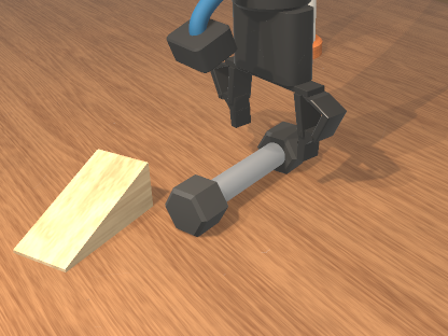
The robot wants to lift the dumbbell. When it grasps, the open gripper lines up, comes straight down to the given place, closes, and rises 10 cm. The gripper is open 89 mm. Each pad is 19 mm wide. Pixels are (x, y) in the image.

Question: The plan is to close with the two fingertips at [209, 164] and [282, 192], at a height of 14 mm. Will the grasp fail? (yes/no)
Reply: no
